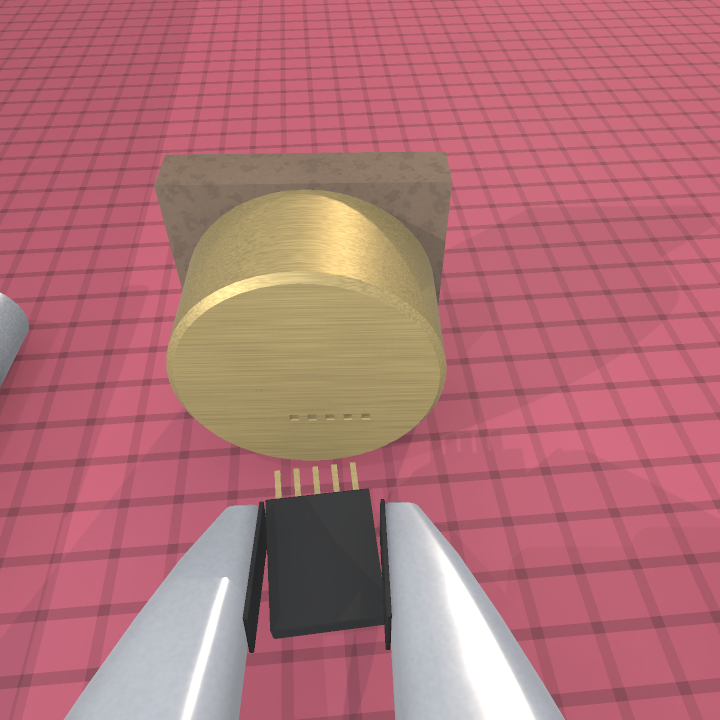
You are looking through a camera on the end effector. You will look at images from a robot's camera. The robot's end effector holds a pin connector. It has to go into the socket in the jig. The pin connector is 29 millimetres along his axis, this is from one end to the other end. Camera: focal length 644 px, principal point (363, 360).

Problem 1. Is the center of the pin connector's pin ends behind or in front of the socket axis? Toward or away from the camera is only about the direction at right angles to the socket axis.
behind

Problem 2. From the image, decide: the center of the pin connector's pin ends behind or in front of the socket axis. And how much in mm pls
behind, 1.5 mm

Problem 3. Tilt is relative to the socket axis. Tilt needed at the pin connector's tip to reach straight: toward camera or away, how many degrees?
Away, 6°

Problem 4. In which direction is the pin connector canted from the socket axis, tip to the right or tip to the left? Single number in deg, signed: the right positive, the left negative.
-6

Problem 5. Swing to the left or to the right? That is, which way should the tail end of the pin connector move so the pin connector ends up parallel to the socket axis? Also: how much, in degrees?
left, 6°

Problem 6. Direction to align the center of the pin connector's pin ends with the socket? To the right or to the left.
right

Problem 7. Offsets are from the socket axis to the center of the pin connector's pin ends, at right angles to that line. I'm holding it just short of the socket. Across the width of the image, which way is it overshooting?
To the left.
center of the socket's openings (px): (330, 417)
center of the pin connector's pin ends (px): (315, 467)
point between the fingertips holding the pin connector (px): (323, 517)
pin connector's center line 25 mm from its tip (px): (327, 604)
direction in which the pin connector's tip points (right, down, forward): [-0.13, -0.80, 0.59]
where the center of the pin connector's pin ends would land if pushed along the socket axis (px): (316, 421)
